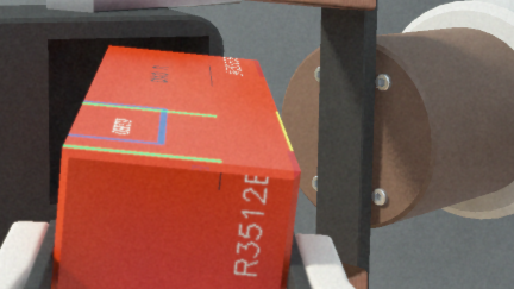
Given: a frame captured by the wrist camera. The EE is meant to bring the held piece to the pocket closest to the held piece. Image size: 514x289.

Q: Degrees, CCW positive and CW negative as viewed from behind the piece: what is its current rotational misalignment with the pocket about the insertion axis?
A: -5°
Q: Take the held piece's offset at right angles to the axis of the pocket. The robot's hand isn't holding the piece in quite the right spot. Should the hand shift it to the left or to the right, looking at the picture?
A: It should shift it to the left.
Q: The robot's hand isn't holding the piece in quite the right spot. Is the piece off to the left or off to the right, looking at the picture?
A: It's off to the right.
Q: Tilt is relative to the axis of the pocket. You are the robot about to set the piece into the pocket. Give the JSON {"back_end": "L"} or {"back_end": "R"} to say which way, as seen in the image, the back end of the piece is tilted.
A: {"back_end": "L"}
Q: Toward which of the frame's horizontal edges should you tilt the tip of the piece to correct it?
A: Toward the bottom edge
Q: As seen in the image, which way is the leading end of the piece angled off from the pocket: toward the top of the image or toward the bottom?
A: top
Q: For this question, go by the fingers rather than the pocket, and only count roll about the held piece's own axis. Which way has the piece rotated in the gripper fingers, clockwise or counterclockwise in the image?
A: Clockwise
